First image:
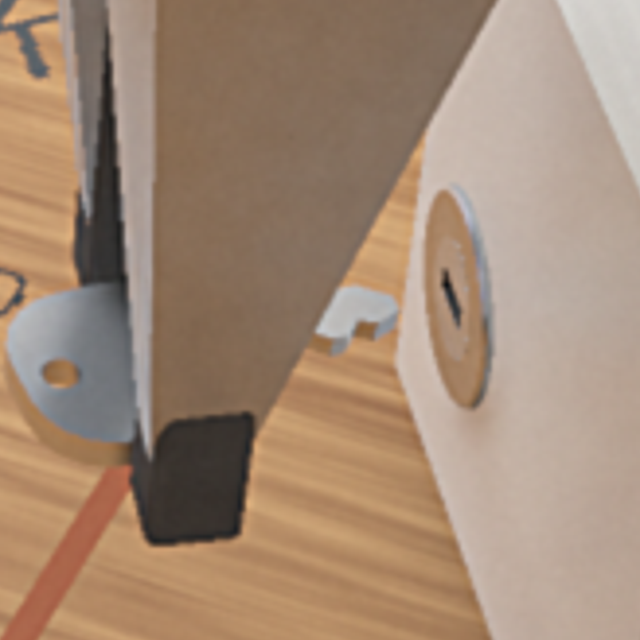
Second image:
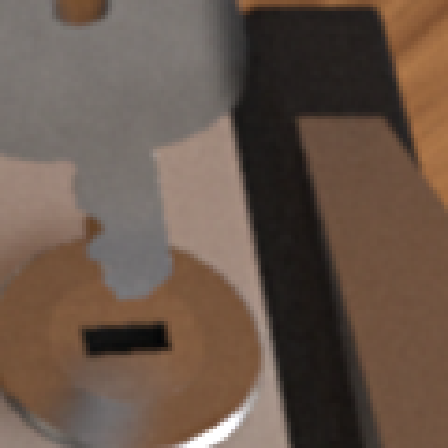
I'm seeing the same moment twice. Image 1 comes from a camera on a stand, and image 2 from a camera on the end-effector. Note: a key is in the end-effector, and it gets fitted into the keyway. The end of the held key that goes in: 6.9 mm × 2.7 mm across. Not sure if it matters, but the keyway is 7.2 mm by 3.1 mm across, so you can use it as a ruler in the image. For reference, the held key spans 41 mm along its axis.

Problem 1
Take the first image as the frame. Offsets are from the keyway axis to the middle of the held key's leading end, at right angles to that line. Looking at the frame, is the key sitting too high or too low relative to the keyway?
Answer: Too low
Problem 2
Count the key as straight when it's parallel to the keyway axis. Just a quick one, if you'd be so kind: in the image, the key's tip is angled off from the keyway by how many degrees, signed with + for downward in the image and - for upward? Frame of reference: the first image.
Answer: -6°
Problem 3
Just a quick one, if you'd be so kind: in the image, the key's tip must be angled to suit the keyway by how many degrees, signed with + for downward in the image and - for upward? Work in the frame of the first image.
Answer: +6°
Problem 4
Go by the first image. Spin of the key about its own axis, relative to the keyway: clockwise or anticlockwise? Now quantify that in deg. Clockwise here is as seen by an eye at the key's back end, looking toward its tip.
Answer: 5° clockwise
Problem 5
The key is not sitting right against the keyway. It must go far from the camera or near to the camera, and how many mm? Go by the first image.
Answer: Near to the camera, by 0.7 mm.
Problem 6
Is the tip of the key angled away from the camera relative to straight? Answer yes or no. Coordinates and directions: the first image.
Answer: yes
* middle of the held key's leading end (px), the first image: [393, 311]
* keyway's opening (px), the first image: [452, 297]
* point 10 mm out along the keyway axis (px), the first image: [355, 307]
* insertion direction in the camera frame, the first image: [0.99, -0.11, 0.05]
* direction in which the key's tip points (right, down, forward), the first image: [0.95, -0.22, 0.24]
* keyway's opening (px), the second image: [125, 339]
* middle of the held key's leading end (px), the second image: [131, 284]
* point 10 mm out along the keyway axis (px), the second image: [139, 263]
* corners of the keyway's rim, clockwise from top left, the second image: [79, 327], [165, 321], [172, 351], [85, 357]
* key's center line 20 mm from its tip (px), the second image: [105, 137]
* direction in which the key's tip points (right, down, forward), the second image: [0.21, 0.59, 0.78]
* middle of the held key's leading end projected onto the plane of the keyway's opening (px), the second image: [123, 328]
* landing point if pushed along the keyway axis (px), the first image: [450, 306]
